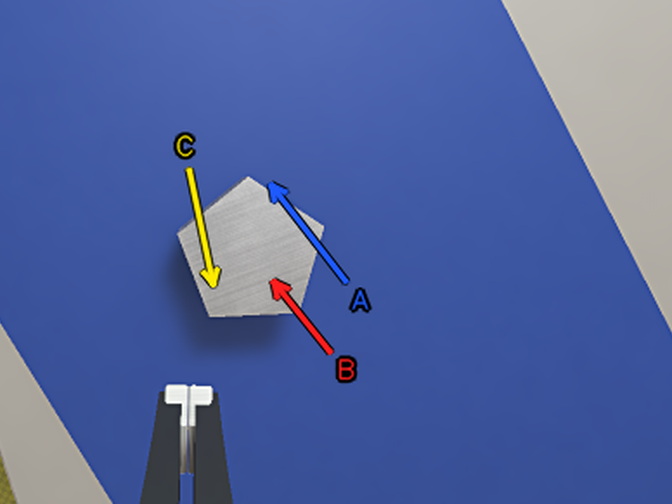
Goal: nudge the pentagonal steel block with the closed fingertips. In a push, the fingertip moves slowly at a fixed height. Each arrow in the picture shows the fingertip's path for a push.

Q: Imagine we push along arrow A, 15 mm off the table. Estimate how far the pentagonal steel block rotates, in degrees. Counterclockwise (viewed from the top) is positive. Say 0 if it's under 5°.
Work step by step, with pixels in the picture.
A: The push goes from (345, 281) to (271, 185).
In the picture, it goes mostly up.
The center of mass is at (248, 249).
The push's line passes right of the center of mass.
Pushing up, right of the center of mass, turns it counterclockwise.
Answer: 40
